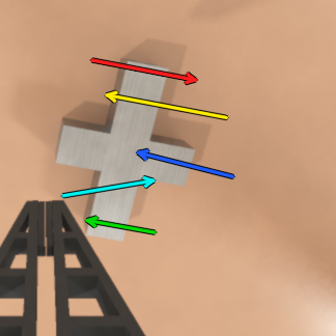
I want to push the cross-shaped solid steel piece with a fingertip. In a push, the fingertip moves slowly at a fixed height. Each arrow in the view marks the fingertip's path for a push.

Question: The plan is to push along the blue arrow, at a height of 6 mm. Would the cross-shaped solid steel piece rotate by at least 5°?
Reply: No
